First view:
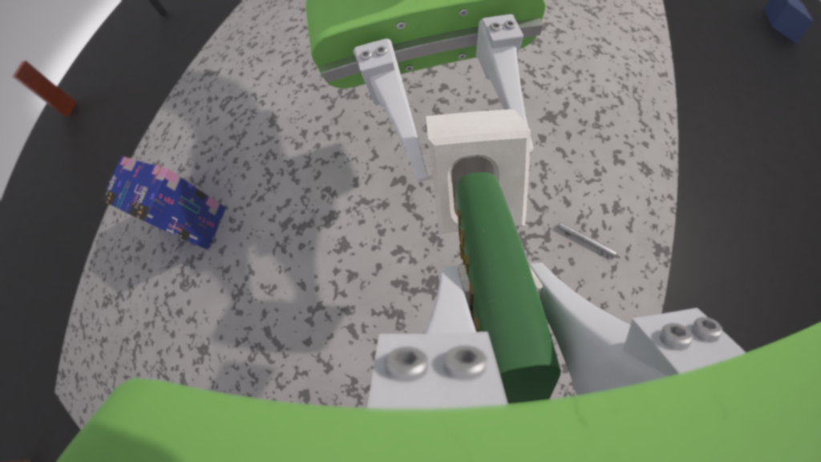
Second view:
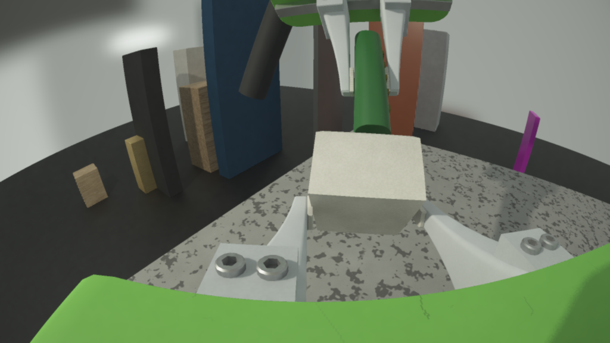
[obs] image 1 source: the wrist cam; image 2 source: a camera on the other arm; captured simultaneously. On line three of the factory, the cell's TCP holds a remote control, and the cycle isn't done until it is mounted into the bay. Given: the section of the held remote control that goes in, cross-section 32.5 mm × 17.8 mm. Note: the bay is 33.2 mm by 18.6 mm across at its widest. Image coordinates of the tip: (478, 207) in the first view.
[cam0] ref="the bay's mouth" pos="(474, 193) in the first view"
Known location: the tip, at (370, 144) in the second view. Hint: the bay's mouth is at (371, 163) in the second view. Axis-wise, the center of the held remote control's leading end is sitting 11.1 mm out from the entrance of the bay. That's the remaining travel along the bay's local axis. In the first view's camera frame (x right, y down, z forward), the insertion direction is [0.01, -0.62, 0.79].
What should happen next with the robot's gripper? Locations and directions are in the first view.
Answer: It's lined up and straight, so slide it straight in.
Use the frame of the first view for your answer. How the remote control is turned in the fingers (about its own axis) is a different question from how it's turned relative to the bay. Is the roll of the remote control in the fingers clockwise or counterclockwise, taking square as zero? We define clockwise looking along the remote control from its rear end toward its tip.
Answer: counterclockwise
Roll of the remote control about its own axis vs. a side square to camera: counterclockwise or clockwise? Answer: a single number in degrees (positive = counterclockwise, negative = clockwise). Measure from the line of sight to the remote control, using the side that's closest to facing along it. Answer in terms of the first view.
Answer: -11
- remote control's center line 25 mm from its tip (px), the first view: (488, 247)
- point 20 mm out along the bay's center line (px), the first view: (481, 220)
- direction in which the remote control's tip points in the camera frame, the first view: [0.01, -0.62, 0.78]
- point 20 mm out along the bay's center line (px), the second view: (370, 130)
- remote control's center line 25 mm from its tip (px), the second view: (370, 107)
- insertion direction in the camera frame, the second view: [-0.12, 0.88, -0.46]
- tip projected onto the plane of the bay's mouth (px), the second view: (371, 163)
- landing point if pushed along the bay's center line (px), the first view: (474, 192)
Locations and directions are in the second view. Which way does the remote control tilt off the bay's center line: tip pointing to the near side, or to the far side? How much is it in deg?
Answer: 0°
